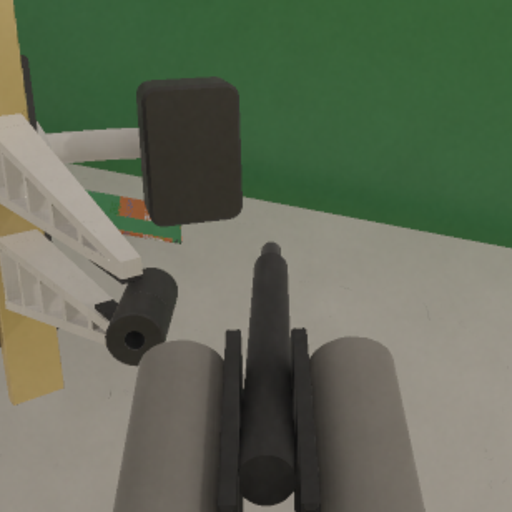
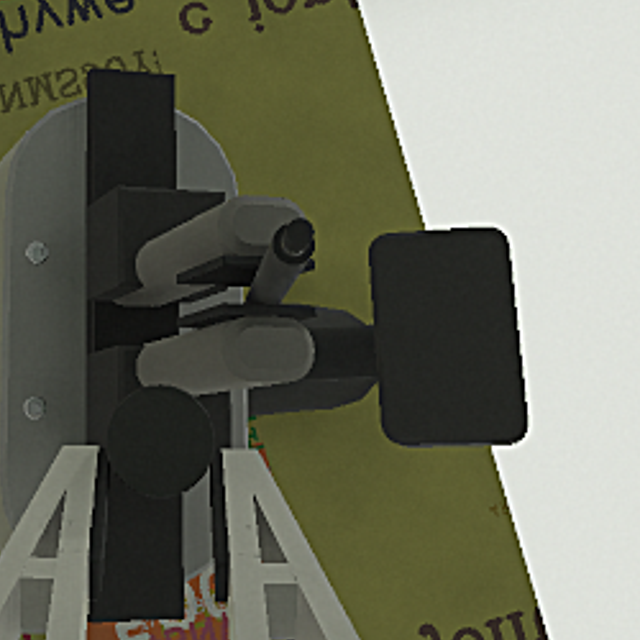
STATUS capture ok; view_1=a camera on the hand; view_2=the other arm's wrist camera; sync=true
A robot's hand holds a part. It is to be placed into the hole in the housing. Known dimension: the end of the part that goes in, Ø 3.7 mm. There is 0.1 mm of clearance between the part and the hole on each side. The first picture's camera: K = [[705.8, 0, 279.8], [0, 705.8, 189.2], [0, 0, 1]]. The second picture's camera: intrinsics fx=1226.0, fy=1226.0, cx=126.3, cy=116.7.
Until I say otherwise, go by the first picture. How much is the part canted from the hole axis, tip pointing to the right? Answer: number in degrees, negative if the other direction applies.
1.2
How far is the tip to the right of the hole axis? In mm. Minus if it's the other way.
22.4
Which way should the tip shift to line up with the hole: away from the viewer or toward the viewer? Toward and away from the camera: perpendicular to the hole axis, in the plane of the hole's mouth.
Away
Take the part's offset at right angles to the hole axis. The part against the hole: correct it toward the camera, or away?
away
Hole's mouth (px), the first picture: (134, 340)
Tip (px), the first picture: (271, 250)
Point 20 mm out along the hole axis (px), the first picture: (114, 396)
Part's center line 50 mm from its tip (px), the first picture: (268, 397)
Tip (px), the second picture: (300, 231)
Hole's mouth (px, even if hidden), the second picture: (160, 443)
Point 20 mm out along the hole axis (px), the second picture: (160, 445)
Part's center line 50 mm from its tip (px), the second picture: (268, 289)
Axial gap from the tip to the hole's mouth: 1.8 mm
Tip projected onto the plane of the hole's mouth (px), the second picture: (302, 228)
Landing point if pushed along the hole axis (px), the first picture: (271, 247)
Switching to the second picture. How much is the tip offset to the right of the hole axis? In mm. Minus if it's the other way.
18.8
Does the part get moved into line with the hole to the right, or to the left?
left
